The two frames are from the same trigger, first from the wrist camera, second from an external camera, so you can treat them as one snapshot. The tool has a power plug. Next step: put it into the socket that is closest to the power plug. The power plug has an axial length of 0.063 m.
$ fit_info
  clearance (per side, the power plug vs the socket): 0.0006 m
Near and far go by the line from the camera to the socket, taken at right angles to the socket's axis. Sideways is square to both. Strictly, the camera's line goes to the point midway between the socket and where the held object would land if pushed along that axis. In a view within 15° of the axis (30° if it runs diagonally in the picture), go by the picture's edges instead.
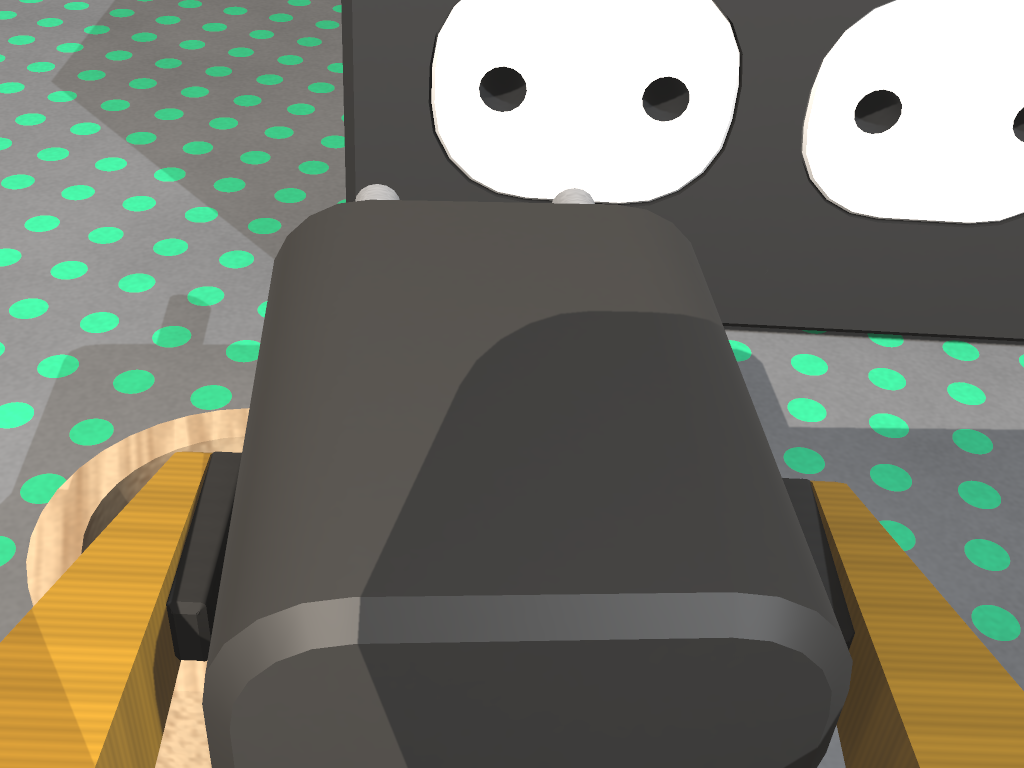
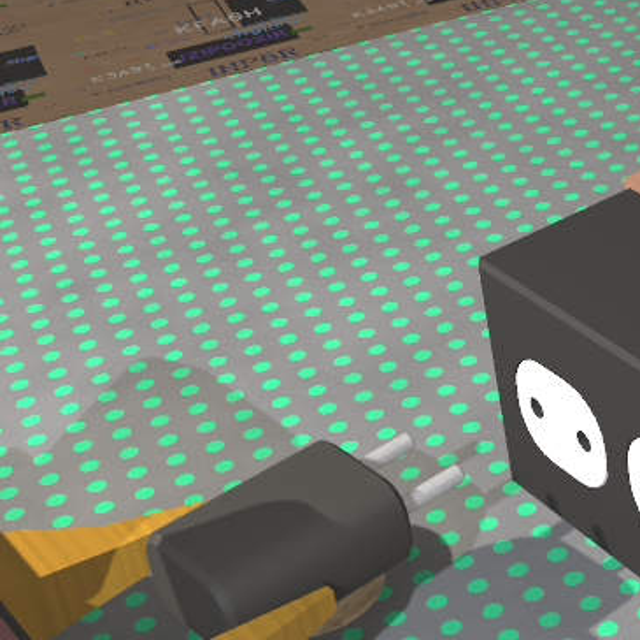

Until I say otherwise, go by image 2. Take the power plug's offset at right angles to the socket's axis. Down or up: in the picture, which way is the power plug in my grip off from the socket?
up
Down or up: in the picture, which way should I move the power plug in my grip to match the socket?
down
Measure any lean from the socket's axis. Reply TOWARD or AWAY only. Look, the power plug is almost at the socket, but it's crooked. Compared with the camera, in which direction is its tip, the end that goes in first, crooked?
AWAY
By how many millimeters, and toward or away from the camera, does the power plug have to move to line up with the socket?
9.6 mm toward the camera.
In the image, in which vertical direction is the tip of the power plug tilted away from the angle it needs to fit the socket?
Up
